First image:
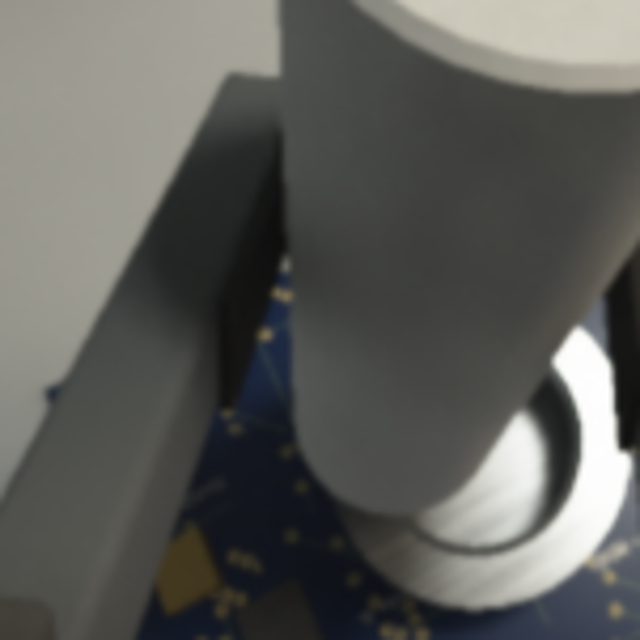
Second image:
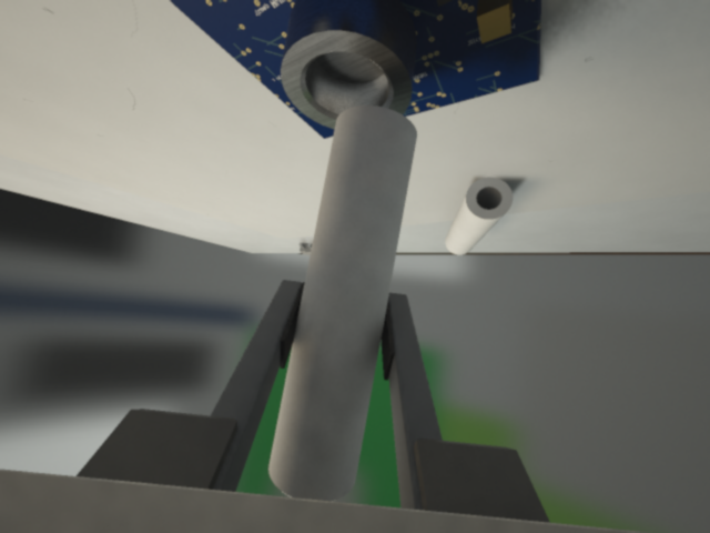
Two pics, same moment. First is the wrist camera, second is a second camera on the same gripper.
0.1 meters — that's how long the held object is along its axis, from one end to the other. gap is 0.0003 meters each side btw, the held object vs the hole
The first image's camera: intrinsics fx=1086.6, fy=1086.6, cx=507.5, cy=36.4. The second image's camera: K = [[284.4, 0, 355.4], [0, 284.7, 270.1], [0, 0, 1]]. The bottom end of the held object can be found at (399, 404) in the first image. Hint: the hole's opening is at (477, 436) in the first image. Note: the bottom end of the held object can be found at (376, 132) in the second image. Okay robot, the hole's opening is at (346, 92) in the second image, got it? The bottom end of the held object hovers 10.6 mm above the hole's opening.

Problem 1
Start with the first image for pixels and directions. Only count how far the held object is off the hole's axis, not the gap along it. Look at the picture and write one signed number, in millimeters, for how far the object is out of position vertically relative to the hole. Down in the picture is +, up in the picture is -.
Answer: -2.0 mm
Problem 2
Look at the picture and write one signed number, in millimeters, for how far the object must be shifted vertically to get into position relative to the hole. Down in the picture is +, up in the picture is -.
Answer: +2.0 mm
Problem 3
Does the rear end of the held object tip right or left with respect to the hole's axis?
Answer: Right
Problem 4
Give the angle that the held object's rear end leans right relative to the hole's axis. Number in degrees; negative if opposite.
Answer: 4
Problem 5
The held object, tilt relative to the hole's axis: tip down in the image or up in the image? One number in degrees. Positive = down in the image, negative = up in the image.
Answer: 4
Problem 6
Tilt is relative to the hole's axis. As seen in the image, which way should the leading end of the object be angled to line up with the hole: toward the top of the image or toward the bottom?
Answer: top
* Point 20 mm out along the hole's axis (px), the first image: (488, 409)
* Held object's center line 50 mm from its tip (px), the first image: (442, 254)
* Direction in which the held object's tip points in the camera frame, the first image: [-0.15, 0.53, 0.84]
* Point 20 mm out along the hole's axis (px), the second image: (338, 154)
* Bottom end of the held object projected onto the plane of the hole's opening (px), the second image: (380, 100)
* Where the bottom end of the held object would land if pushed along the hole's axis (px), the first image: (399, 419)
